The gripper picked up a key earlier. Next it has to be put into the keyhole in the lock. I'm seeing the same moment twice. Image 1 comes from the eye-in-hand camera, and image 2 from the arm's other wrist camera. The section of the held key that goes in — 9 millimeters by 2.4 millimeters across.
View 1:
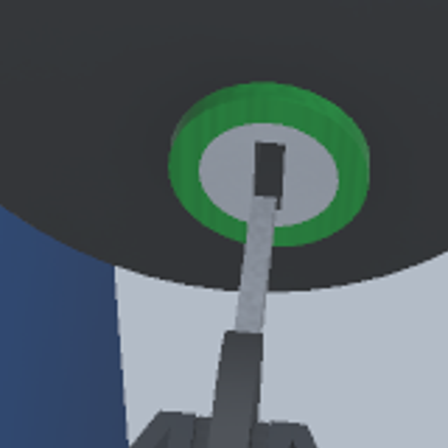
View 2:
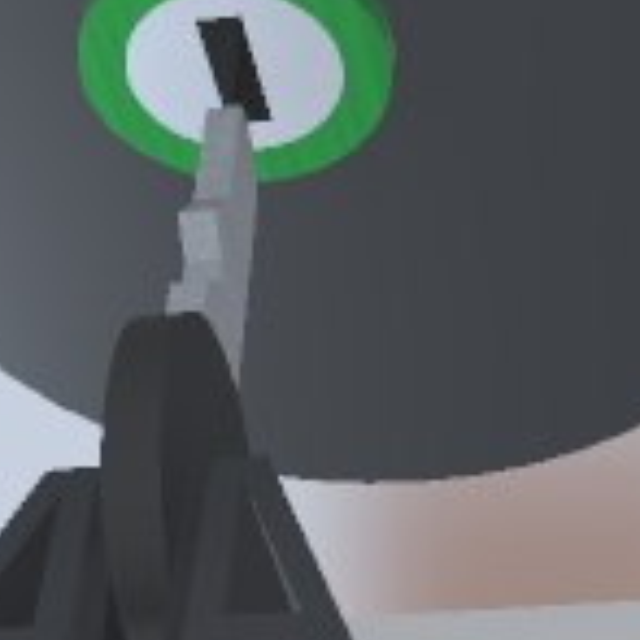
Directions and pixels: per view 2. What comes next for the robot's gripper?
It's lined up and straight, so guide it straight in.
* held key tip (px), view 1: [264, 207]
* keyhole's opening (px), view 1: [268, 176]
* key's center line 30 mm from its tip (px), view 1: [235, 434]
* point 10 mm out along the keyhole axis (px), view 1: [260, 244]
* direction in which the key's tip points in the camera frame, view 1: [0.07, -0.81, 0.58]
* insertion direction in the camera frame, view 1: [0.06, -0.81, 0.58]
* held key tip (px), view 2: [228, 121]
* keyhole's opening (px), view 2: [234, 71]
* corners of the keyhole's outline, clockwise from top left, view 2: [195, 20], [240, 15], [272, 119], [228, 124]
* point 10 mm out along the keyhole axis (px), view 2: [221, 176]
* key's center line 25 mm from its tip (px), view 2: [195, 409]
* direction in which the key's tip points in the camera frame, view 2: [0.06, -0.81, 0.58]
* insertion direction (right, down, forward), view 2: [0.06, -0.81, 0.58]
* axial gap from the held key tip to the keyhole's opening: 5 mm
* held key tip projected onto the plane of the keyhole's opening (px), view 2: [235, 72]
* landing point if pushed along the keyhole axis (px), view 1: [268, 175]
